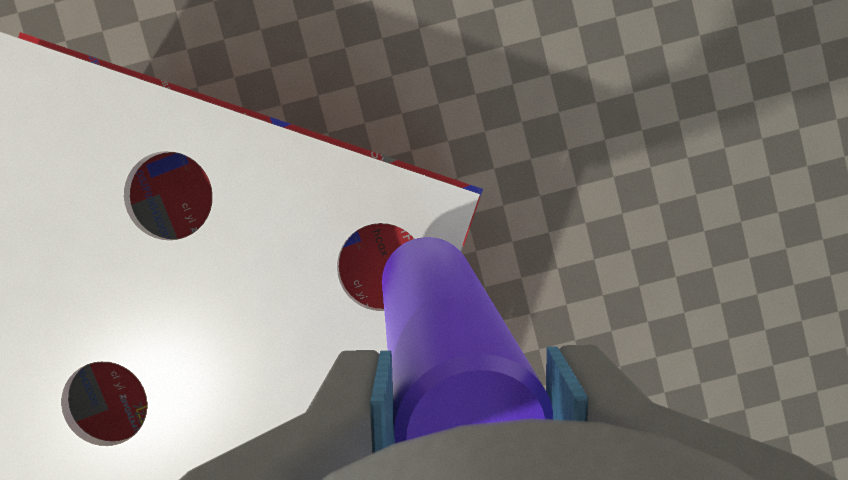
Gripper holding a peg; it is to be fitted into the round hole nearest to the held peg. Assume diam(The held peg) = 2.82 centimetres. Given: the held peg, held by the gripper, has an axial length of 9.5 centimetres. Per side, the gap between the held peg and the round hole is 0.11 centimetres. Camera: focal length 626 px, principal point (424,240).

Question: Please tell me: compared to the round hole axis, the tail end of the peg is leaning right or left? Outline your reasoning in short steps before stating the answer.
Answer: Tip at (426,278)
50 mm back along its center line: (445,337)
If it were straight, that would be at (426,306)
The difference has a component of 18.8 px right
At about 4.16 px/mm, that's 18.8 / 4.16 = 4.5 mm
Its tail end leans asin(4.5 / 50) = 5° that way, so its tip points left
=> Right
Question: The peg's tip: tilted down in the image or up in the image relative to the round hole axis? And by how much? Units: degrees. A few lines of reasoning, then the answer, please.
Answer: Tip at (426,278)
50 mm back along its center line: (445,337)
If it were straight, that would be at (426,306)
The difference has a component of 31.0 px down in the image
At about 4.11 px/mm, that's 31.0 / 4.11 = 7.5 mm
Its tail end leans asin(7.5 / 50) = 9° that way, so its tip points up in the image
=> 9 degrees up
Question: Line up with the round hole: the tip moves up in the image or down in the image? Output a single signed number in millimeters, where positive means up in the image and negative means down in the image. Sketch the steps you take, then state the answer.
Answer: Tip at (426,278), round hole at (381,267)
Gap along the axis ≈ 16.0 mm
Pushed straight in, it lands at (426,272)
Its miss has a component of 5.2 px down in the image
Scale that way ≈ 2.88 px/mm
Offset = 5.2 / 2.88 = 1.8 mm
=> 1.8
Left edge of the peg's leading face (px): (388,279)
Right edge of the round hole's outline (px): (425,267)
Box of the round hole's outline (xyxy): [337, 223, 425, 310]
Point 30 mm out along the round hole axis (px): (373,279)
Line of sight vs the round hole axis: 8 degrees
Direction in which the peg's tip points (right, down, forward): [-0.09, -0.22, 0.97]
